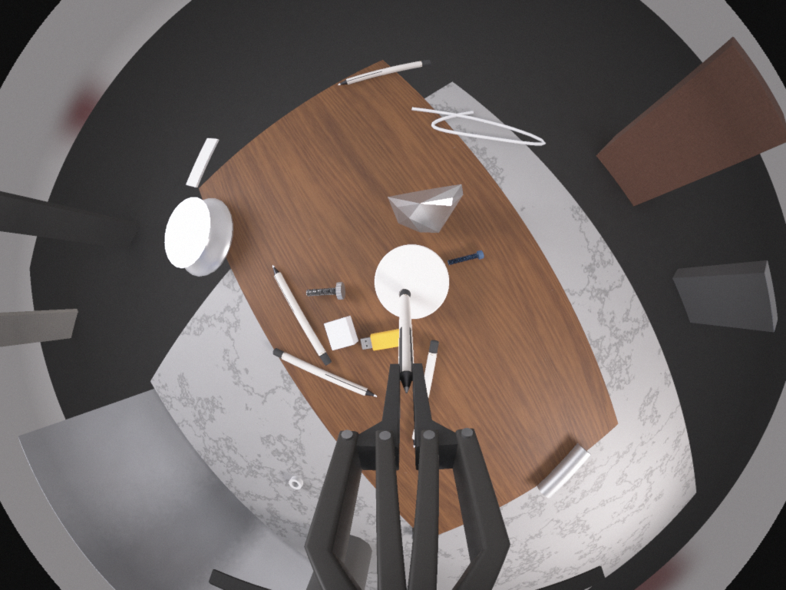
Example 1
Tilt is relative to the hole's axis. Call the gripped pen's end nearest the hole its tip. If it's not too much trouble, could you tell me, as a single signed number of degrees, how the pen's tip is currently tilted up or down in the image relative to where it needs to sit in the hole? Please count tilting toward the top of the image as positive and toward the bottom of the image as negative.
+23°
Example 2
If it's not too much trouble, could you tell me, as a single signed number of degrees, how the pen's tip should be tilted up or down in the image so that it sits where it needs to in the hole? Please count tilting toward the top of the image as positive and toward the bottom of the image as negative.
-23°
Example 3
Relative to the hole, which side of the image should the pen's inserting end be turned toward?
Right
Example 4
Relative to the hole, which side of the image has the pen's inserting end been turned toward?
Left
